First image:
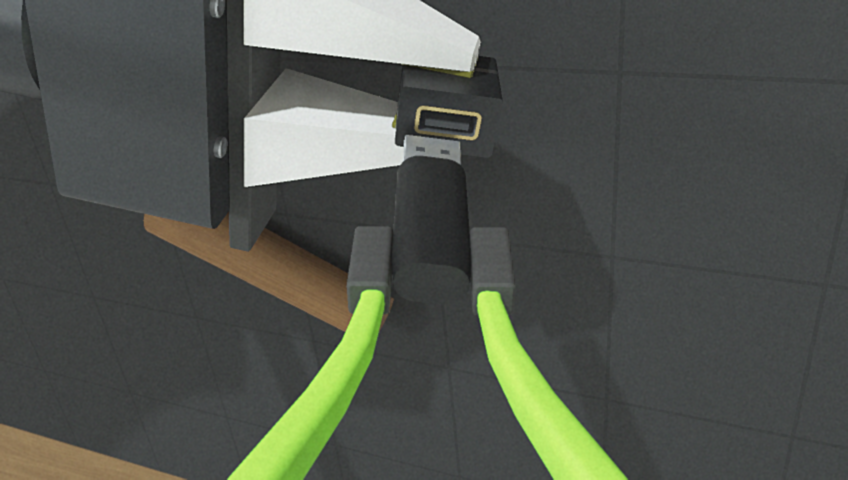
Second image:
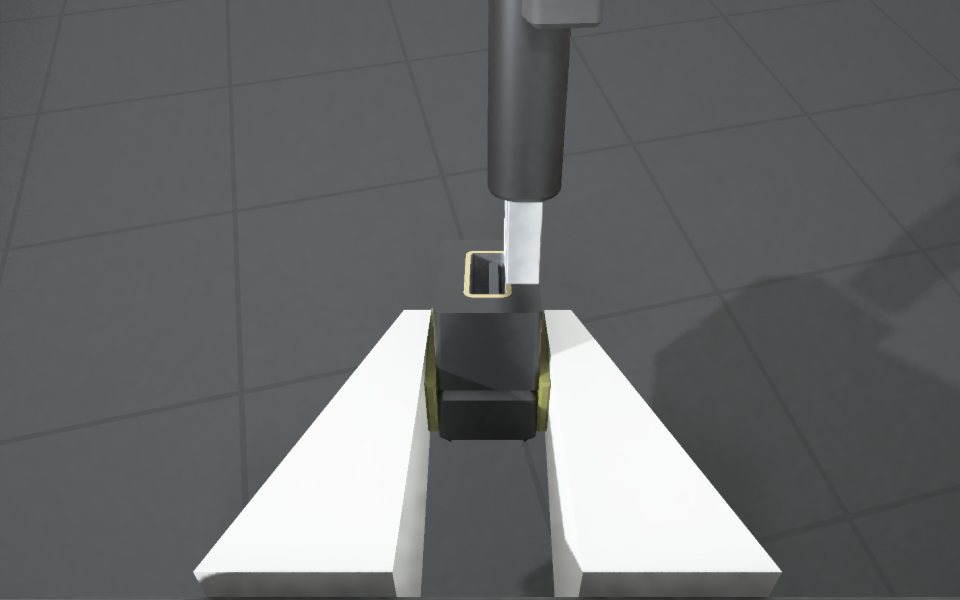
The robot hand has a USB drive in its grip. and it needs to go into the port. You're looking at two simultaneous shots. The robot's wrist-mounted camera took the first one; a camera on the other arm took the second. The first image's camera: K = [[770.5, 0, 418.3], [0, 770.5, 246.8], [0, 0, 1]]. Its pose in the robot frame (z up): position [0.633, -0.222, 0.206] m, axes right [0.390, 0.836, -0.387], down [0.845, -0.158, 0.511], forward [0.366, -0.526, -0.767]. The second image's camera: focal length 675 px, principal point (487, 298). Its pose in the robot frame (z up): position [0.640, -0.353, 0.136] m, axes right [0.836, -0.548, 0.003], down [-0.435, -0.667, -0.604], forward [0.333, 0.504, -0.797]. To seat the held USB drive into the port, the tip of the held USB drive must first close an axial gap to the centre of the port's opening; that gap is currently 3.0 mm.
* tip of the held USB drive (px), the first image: (431, 146)
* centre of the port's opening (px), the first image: (447, 123)
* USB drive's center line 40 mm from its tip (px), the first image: (431, 257)
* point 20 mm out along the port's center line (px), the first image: (449, 170)
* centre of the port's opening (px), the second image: (487, 272)
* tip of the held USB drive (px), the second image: (520, 264)
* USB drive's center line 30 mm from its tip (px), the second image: (528, 38)
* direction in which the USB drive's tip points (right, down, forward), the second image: [0.00, 0.86, 0.51]
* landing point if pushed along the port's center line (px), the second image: (520, 282)
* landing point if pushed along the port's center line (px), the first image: (431, 139)
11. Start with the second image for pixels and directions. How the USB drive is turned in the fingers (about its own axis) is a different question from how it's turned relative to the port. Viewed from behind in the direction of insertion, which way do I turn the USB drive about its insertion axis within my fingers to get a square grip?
Anticlockwise
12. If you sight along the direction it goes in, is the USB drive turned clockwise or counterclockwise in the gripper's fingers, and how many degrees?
Clockwise, 7.8 degrees
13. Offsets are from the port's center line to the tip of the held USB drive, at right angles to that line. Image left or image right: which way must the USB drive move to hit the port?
Image left
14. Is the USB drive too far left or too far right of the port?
right
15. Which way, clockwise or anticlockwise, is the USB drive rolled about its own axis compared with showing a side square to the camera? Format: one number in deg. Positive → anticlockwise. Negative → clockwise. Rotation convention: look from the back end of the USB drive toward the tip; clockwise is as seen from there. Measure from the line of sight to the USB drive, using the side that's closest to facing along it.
3.3
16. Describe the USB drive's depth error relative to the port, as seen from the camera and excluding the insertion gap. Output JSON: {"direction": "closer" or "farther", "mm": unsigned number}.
{"direction": "closer", "mm": 2.8}
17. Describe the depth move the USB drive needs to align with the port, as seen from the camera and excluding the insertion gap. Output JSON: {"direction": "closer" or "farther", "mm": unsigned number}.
{"direction": "farther", "mm": 2.8}
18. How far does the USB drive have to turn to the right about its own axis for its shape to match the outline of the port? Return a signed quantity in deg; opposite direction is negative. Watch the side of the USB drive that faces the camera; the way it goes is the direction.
0.0
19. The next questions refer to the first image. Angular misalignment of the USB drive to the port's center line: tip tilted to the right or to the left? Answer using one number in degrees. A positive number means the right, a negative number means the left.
-0.2
